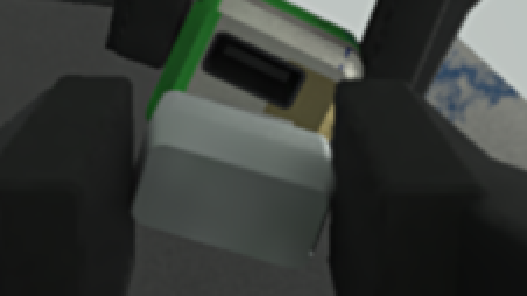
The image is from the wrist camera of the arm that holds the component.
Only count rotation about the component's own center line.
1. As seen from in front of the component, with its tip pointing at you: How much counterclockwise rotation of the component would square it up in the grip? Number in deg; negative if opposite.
-16
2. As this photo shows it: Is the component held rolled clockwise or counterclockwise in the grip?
clockwise
